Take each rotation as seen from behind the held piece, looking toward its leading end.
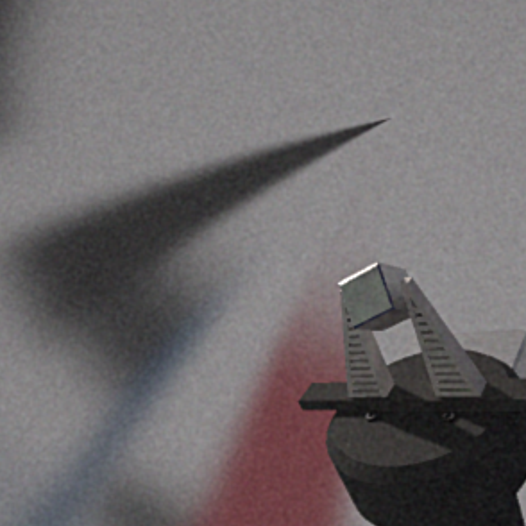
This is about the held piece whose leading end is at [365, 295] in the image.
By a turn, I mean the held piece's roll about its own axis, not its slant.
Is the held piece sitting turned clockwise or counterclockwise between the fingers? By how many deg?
Clockwise, 19.4°

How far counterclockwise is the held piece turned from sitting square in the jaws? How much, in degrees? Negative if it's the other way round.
-19.4
